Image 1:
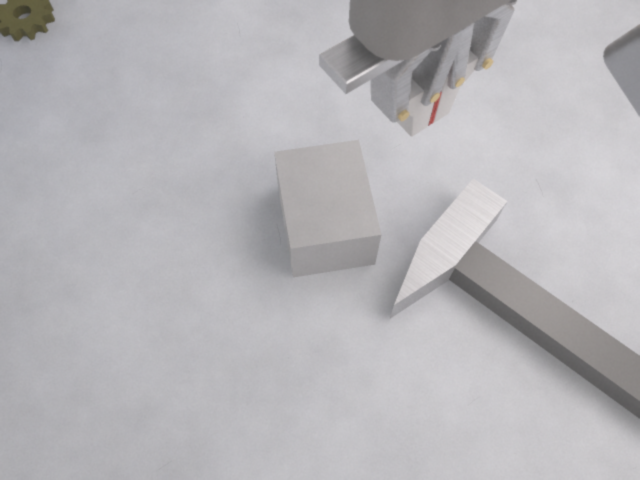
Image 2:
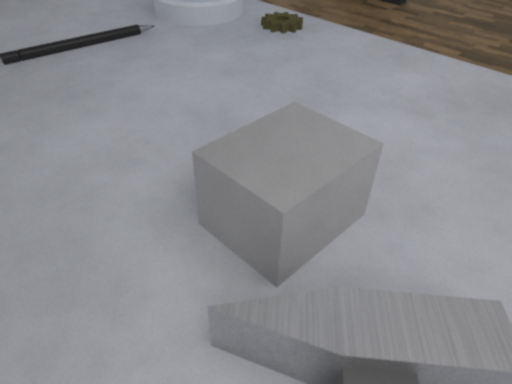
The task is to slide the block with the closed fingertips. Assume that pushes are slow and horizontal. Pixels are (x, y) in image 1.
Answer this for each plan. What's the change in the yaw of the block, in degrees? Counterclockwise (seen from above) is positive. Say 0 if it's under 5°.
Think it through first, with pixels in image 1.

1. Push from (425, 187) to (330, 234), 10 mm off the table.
Center of mass: (325, 209)
Looking along the push, its line passes 11 mm left of the center of mass.
Pushing on the left turns it clockwise.
Answer: -50
